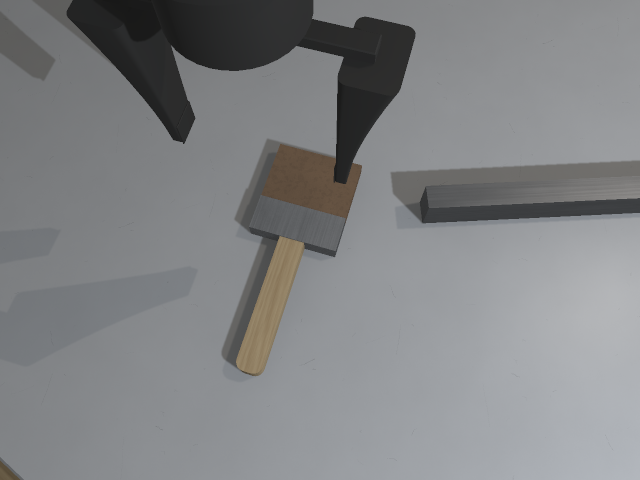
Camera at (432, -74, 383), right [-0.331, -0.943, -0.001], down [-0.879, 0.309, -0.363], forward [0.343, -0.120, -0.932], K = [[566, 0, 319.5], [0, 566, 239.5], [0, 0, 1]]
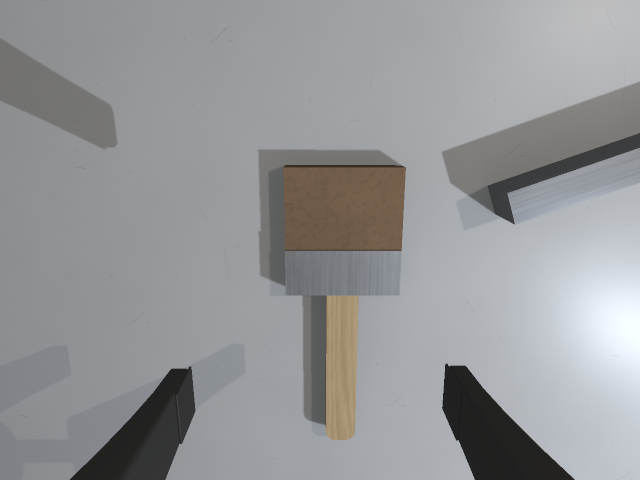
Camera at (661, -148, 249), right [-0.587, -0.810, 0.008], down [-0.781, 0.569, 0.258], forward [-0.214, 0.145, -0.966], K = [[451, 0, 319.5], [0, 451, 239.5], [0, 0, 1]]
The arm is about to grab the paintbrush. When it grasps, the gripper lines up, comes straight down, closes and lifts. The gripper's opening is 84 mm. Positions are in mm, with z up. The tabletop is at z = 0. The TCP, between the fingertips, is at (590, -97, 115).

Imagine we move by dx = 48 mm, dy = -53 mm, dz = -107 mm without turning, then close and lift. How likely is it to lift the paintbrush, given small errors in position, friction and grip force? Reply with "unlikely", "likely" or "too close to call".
too close to call

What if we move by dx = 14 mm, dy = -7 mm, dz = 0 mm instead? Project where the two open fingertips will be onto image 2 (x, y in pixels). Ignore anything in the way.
(181, 348) and (438, 345)

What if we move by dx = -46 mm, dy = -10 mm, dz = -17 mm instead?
(299, 433) and (514, 431)

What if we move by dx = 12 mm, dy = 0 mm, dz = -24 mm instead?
(189, 330) and (410, 328)

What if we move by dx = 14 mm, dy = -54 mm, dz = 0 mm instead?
(299, 266) and (567, 264)
